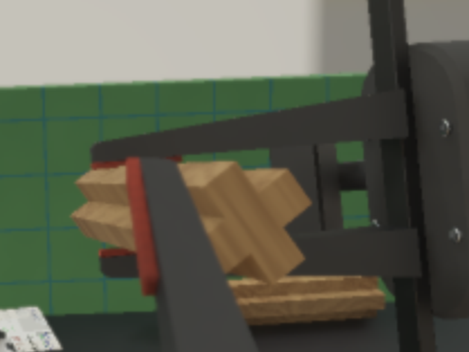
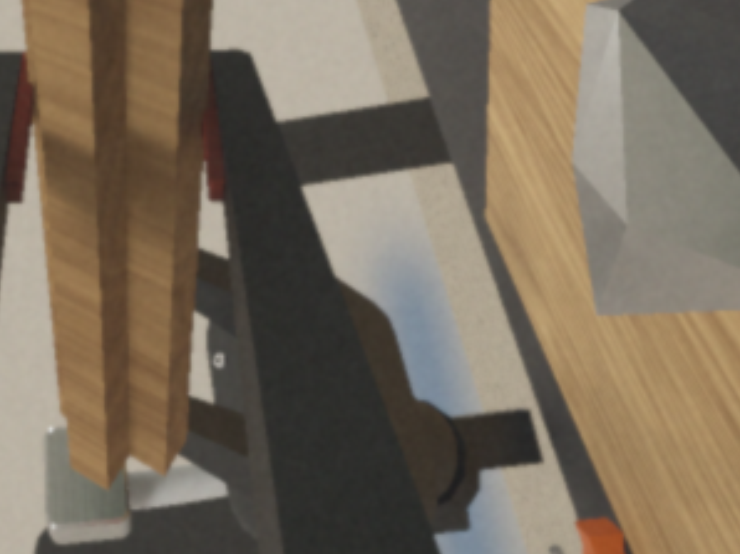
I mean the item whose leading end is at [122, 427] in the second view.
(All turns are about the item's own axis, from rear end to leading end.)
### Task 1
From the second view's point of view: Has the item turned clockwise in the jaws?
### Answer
yes
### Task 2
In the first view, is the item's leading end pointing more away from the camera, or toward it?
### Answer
toward
